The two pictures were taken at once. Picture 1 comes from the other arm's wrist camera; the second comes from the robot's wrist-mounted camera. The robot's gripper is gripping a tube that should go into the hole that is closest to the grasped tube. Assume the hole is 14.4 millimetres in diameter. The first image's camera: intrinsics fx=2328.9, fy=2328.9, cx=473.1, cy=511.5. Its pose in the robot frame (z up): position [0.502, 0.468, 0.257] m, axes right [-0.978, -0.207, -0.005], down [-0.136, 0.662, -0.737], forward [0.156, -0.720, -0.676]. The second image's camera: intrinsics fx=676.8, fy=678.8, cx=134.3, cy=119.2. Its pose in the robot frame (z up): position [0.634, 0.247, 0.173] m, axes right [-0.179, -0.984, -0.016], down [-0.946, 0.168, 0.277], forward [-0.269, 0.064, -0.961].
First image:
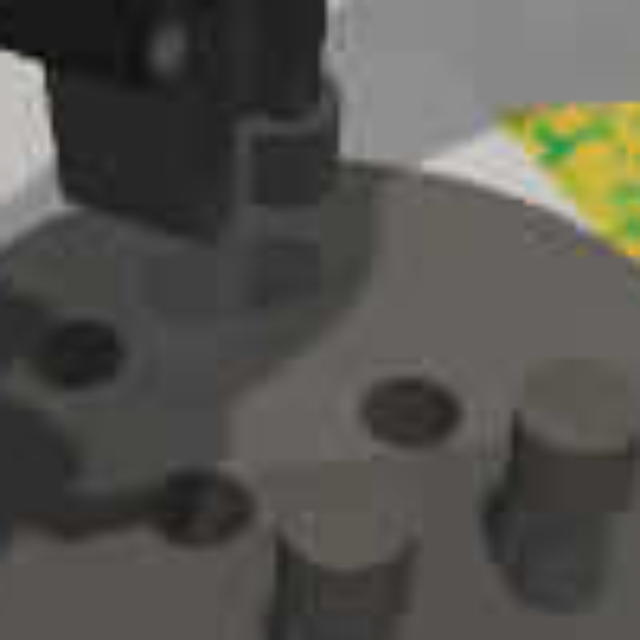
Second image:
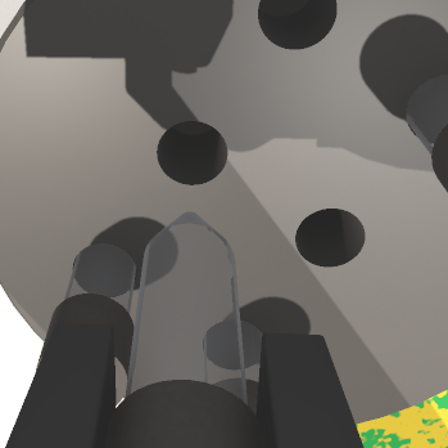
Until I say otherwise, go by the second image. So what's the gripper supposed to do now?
It's lined up and straight, so slide it straight in.
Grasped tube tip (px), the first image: (194, 372)
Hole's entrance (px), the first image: (199, 508)
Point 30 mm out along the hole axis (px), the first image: (195, 353)
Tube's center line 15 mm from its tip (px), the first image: (191, 286)
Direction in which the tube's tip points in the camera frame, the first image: [-0.07, 0.66, 0.75]
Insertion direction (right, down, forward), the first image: [-0.07, 0.66, 0.75]
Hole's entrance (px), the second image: (192, 153)
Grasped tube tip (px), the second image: (189, 220)
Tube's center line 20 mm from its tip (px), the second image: (188, 294)
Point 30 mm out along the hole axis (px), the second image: (190, 232)
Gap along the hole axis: 27 mm
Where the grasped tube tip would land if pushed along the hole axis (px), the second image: (191, 152)
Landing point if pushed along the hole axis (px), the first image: (197, 509)
